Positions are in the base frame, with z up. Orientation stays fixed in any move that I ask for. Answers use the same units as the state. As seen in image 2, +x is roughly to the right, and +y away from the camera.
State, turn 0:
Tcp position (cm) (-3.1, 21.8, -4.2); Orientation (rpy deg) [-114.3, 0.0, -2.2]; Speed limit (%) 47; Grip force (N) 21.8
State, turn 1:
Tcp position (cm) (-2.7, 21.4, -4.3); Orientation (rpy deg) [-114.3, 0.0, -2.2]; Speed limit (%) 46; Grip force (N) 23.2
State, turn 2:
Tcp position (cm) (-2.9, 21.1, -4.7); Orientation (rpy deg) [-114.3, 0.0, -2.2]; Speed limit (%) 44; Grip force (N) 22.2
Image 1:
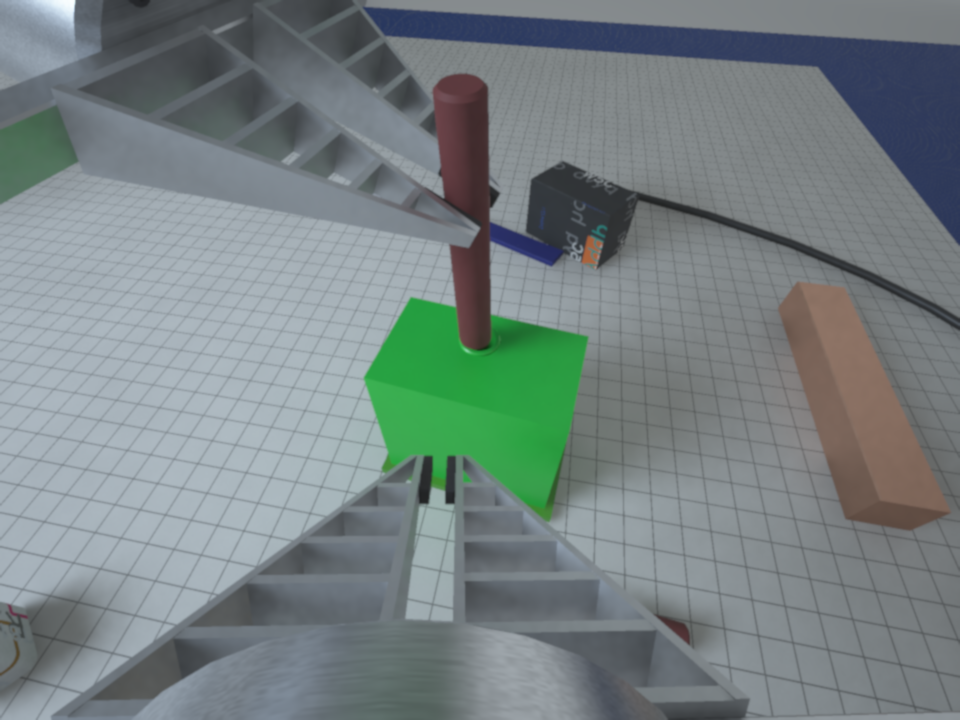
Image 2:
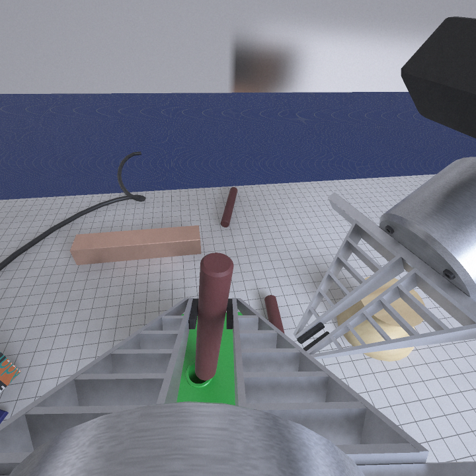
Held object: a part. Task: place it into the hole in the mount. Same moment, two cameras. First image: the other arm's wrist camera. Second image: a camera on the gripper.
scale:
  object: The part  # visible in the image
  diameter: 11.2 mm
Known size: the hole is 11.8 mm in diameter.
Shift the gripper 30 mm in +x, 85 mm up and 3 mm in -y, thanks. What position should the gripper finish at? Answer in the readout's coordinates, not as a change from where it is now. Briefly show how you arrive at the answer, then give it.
Now at (-2.9, 21.1, -4.7)
Move by (3.0, -0.3, 8.5)
x: -2.9 + 3.0 = 0.1
y: 21.1 - 0.3 = 20.8
z: -4.7 + 8.5 = 3.8
Answer: (0.1, 20.8, 3.8)

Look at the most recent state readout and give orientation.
[-114.3, 0.0, -2.2]
